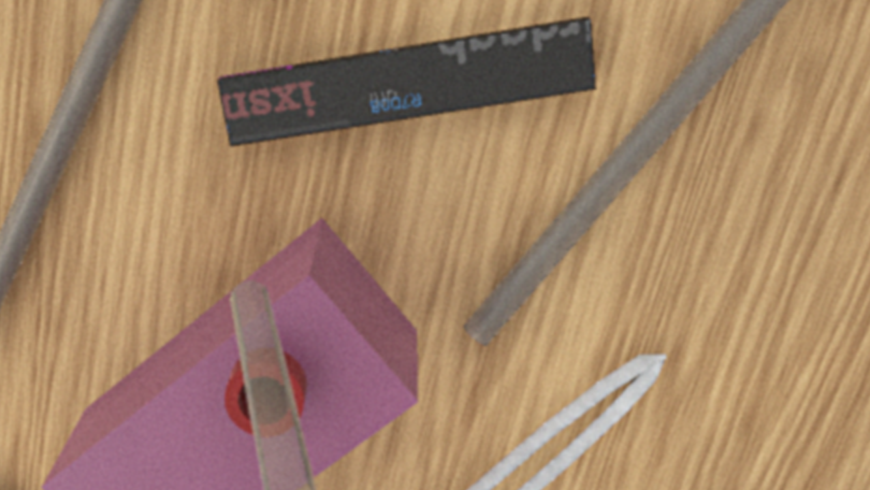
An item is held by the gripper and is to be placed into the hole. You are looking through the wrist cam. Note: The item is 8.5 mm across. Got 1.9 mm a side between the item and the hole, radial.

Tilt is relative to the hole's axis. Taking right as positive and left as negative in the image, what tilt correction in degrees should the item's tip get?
12°
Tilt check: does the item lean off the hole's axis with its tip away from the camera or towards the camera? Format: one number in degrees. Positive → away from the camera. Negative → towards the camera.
0
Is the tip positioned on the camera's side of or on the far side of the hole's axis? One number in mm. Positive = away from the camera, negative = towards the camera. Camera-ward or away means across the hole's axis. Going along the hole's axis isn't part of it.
-25.9
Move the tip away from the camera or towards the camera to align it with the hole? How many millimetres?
Away, 25.9 mm
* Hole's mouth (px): [264, 401]
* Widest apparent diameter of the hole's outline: 53 px
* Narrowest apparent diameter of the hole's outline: 48 px
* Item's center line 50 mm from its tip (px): [272, 405]
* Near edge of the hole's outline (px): [270, 377]
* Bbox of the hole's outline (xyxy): [237, 376, 290, 425]
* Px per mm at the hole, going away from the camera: 3.9
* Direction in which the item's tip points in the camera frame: [-0.14, -0.49, 0.86]
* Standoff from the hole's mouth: 7.8 mm
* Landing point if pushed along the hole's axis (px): [253, 287]
